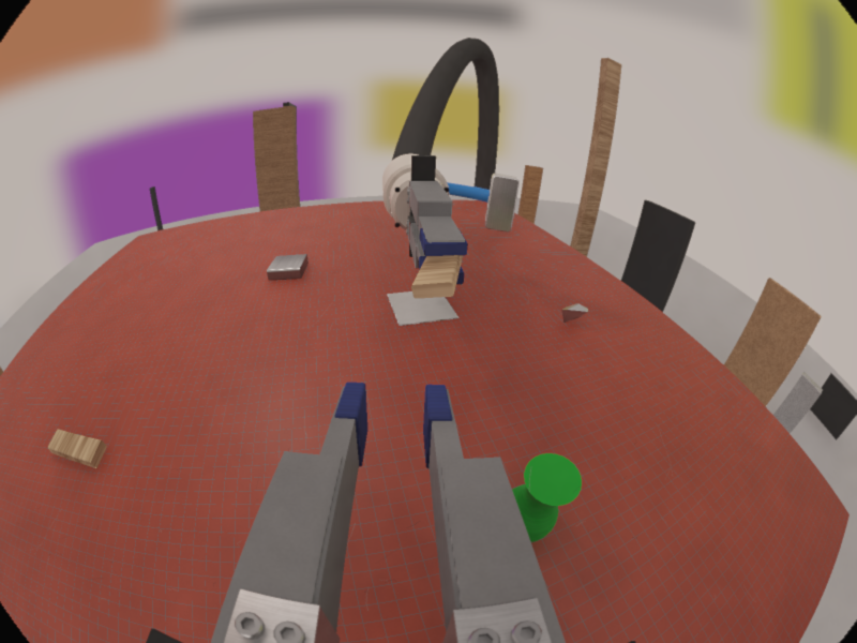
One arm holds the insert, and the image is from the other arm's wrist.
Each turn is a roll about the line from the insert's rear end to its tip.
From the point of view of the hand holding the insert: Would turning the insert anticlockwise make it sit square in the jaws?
Yes

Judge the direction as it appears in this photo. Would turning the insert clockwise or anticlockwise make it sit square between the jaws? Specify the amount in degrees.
Clockwise, 13°

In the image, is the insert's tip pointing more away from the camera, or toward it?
Toward

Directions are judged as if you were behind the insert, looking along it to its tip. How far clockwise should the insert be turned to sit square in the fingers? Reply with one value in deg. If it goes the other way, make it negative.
-13

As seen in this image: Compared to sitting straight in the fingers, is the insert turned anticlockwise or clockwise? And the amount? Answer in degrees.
Anticlockwise, 13°
